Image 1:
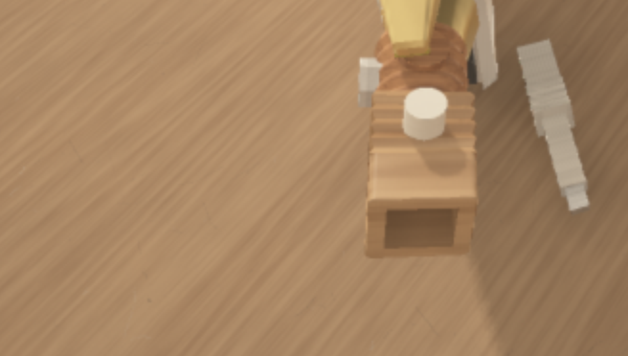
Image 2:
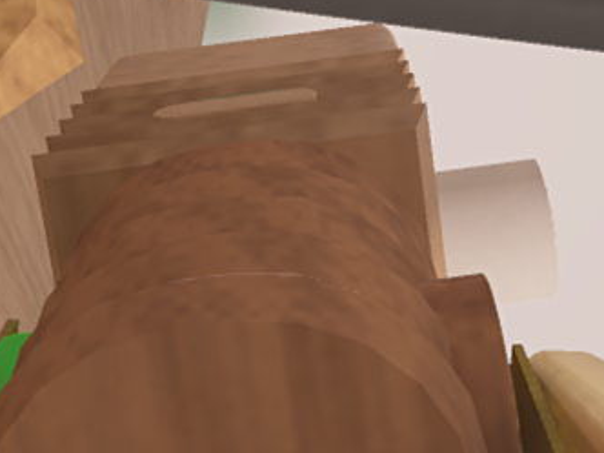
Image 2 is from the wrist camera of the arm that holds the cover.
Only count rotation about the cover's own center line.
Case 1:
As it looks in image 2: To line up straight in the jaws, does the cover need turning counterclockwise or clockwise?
clockwise
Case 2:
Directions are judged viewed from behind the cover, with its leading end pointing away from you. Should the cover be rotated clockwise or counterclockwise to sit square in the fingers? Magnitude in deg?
11 deg clockwise
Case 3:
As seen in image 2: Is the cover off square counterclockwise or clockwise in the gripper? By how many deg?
11 deg counterclockwise
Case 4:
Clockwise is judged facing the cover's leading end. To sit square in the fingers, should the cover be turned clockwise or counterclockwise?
counterclockwise
